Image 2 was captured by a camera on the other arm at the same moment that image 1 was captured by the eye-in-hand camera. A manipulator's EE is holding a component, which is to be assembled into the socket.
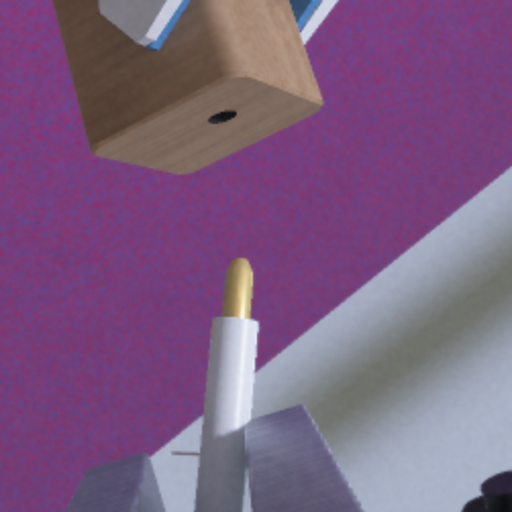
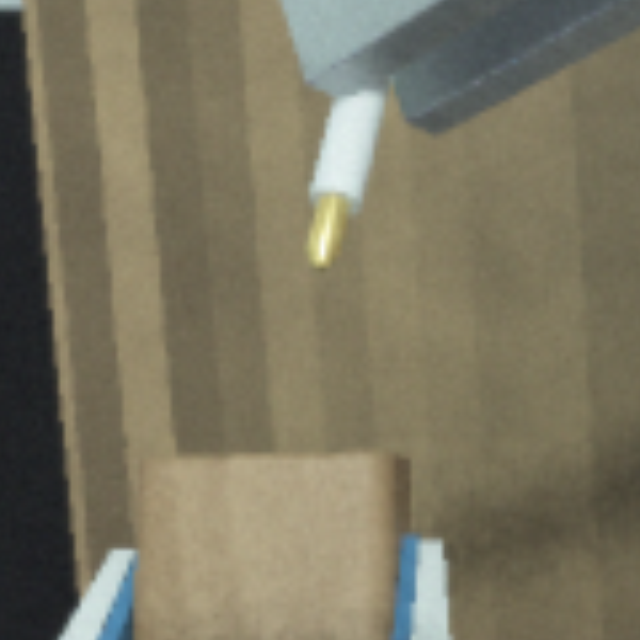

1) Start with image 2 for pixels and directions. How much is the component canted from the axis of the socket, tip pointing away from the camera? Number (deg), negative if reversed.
-16.9
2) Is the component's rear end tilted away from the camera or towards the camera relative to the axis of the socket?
away
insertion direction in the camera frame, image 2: [0.02, 0.97, -0.23]
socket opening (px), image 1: [222, 117]
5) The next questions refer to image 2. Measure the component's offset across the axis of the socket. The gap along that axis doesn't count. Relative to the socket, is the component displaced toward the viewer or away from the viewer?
Away from the viewer
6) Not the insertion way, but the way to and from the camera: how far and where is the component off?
2 mm too far from the camera
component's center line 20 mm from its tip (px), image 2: [357, 111]
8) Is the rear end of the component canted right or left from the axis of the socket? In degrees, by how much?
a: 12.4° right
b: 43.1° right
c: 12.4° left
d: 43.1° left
a
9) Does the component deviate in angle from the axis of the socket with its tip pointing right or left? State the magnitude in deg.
left, 12.4°
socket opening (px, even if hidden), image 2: [300, 455]
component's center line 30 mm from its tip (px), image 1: [218, 506]
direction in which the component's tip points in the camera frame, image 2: [-0.16, 0.84, -0.52]
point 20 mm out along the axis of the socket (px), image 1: [264, 256]
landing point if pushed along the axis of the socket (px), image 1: [200, 123]
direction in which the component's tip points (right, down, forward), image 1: [0.09, -0.94, 0.34]
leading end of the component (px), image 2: [319, 267]
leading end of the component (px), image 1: [240, 259]
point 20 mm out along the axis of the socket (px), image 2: [301, 258]
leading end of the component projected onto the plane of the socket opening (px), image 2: [318, 455]
